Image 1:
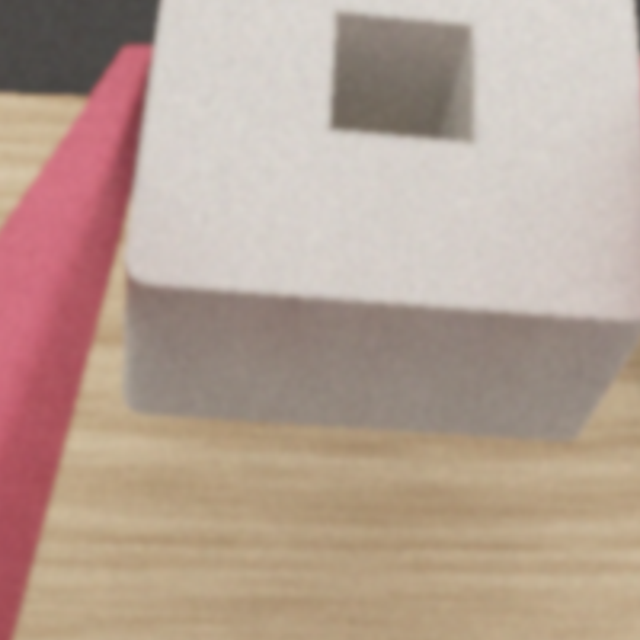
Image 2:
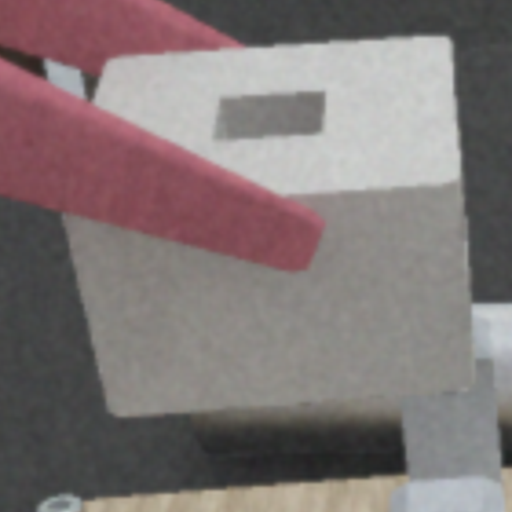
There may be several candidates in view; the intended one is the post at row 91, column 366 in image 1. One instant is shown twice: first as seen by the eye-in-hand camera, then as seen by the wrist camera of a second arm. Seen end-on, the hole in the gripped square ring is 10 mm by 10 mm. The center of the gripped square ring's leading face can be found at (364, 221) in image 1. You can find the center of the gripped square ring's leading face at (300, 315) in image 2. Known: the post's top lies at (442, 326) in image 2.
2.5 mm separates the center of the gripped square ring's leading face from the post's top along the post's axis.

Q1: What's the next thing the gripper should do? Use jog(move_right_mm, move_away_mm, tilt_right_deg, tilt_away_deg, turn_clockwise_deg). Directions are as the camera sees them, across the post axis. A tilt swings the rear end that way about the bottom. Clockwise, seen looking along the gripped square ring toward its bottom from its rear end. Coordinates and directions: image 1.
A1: jog(0.1, 13.9, -7, 0, 0)
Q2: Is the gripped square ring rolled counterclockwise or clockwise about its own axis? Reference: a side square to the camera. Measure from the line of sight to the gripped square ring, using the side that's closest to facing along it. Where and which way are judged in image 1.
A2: counterclockwise
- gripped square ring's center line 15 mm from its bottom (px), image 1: (391, 121)
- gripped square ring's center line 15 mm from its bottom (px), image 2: (279, 175)
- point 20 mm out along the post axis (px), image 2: (424, 130)
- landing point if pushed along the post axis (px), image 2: (304, 338)
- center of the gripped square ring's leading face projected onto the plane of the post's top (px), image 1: (364, 236)
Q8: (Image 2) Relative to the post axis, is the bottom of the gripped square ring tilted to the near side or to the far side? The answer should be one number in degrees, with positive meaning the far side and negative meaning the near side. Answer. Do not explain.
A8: 7
